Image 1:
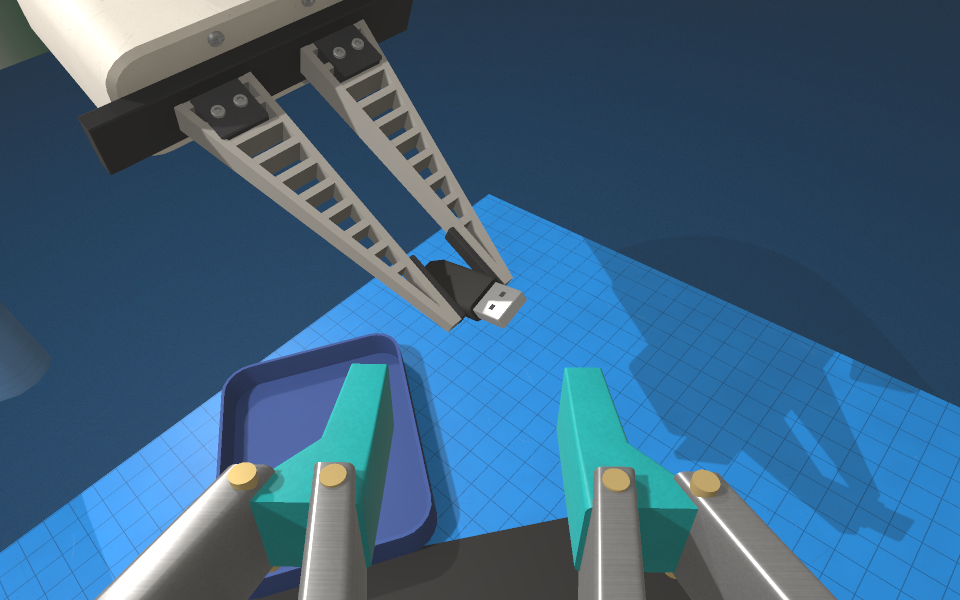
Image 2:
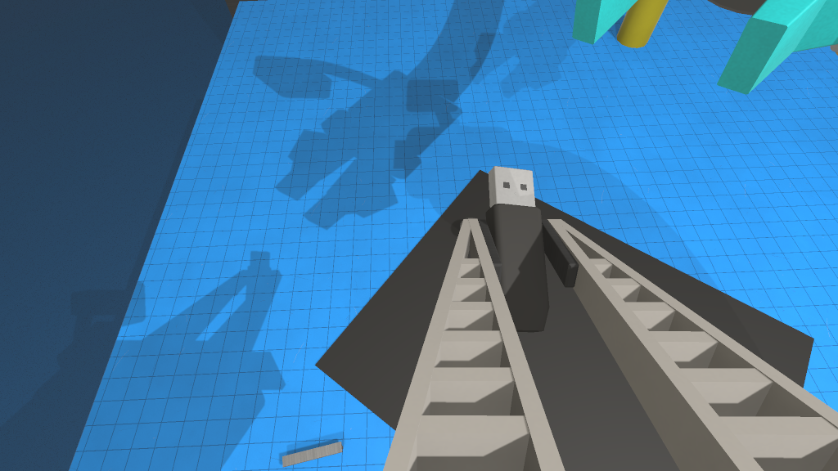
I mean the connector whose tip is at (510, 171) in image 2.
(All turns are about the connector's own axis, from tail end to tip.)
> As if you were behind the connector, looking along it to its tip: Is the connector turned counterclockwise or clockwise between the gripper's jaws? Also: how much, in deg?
clockwise, 14°

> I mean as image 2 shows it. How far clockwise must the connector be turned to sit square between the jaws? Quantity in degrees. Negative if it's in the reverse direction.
-14
